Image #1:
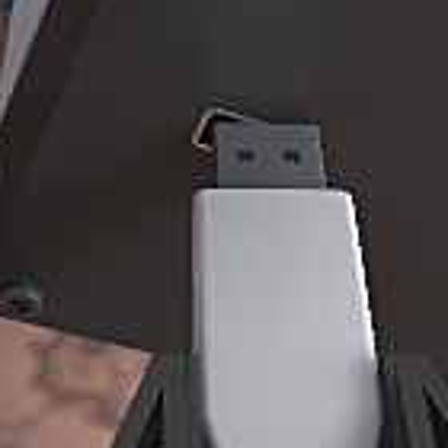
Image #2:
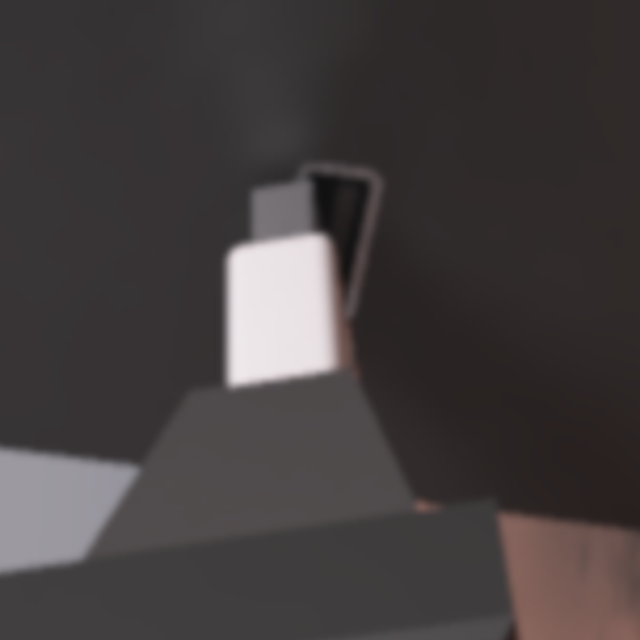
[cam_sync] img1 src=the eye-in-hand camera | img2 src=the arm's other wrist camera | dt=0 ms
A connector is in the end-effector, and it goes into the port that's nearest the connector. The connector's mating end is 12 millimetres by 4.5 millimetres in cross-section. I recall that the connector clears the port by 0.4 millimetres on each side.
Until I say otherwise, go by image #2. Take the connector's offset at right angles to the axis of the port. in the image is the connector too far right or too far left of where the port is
too far left
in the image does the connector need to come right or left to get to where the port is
right
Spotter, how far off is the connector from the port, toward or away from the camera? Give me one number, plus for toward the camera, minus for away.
+0.7 mm
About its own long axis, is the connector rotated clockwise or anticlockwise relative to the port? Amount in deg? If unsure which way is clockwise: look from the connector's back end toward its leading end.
20 degrees anticlockwise
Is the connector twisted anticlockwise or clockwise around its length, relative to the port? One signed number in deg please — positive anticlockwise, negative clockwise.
20
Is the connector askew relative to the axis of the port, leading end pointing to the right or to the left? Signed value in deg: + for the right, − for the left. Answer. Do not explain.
0
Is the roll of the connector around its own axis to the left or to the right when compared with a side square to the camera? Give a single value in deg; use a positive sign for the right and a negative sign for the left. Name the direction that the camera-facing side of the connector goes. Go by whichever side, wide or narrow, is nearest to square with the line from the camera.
-8
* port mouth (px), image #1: (253,141)
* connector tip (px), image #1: (264,137)
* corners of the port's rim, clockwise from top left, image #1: (212,111), (310,140), (292,169), (195,142)
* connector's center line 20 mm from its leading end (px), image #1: (275,266)
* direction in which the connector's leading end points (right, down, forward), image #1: [0.01, -0.65, 0.76]
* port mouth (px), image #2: (326,244)
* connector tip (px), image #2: (294,251)
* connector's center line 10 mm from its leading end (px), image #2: (298,322)
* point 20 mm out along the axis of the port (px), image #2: (337,391)
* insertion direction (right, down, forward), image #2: [0.02, -0.52, 0.86]
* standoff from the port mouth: 1.9 mm
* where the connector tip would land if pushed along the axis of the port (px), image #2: (294,238)
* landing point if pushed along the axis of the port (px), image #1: (263,126)
